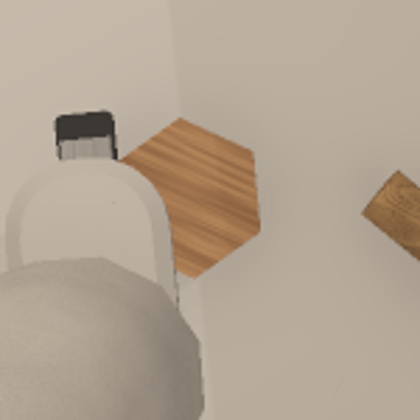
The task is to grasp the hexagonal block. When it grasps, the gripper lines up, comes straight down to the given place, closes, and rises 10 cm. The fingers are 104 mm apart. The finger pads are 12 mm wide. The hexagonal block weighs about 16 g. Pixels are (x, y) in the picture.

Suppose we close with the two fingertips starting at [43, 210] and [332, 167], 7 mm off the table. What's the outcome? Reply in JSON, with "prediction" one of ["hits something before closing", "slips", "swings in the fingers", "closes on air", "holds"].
{"prediction": "holds"}
